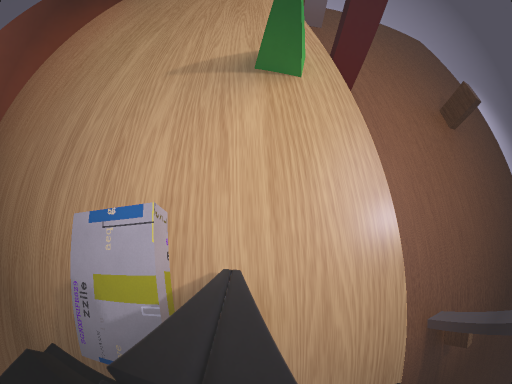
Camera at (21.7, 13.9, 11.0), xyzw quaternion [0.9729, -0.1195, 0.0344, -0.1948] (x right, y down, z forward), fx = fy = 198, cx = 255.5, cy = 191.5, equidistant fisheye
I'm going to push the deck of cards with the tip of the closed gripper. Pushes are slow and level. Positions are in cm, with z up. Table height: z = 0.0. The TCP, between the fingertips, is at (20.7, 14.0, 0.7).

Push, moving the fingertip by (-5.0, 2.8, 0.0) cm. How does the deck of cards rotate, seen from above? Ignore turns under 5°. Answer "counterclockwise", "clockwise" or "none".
counterclockwise

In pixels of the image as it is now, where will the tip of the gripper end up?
(139, 238)

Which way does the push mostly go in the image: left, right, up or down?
left

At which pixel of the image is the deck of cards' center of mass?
(116, 289)

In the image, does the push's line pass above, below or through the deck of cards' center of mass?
Above it

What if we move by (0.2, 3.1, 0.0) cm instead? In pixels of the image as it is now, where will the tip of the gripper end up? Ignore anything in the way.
(223, 216)

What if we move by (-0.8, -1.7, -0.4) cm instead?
(225, 307)
